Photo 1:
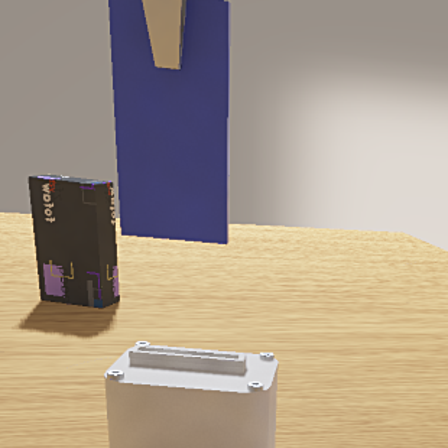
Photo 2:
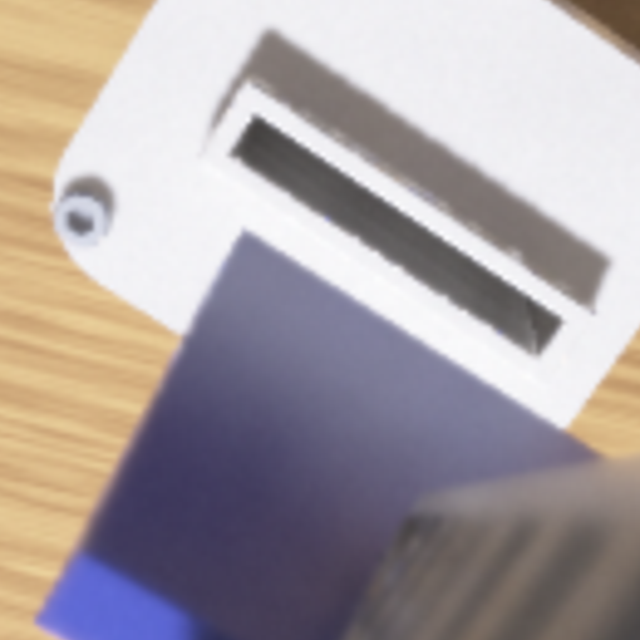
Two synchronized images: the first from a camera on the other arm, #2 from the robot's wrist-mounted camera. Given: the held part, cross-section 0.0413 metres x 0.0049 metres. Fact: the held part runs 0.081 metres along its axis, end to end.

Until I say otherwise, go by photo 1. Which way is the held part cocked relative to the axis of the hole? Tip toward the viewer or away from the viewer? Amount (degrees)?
Toward, 1°
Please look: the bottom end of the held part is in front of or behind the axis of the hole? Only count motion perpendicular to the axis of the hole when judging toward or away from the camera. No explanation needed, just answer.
Behind
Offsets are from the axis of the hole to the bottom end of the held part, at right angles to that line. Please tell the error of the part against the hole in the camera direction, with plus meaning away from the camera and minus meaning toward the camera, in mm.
+2 mm
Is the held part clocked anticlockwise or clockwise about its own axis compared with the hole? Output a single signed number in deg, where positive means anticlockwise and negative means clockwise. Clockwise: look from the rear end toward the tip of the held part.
+1
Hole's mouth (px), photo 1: [188, 352]
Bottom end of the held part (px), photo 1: [175, 239]
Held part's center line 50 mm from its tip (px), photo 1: [172, 96]
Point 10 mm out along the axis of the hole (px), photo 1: [188, 329]
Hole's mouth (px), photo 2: [399, 238]
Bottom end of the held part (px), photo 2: [423, 371]
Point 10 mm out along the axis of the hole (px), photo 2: [397, 255]
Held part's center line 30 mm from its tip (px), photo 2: [417, 476]
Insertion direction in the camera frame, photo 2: [0.01, -0.33, 0.94]
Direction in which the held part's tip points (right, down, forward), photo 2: [0.02, -0.35, 0.94]
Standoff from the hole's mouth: 45 mm
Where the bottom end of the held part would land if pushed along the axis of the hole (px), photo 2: [426, 271]
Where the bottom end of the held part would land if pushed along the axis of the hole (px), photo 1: [178, 351]
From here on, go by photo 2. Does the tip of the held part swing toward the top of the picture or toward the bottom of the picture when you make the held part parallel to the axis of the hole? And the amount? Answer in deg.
Down, 1°
